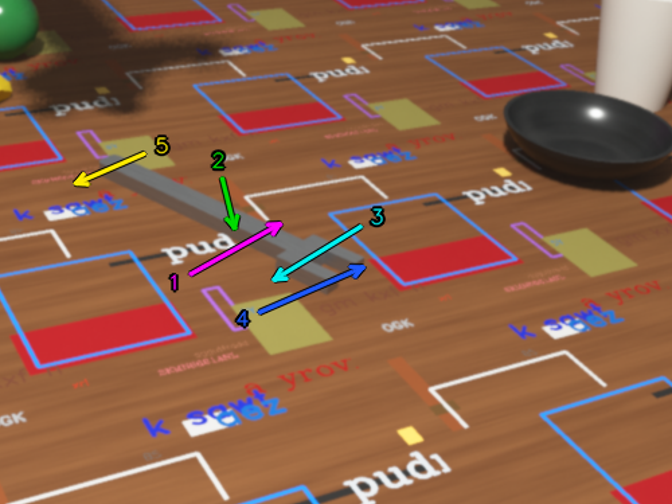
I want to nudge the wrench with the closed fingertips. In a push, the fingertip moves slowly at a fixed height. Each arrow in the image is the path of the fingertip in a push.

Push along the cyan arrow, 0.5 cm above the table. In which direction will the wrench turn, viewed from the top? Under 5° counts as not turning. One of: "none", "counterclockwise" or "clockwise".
clockwise
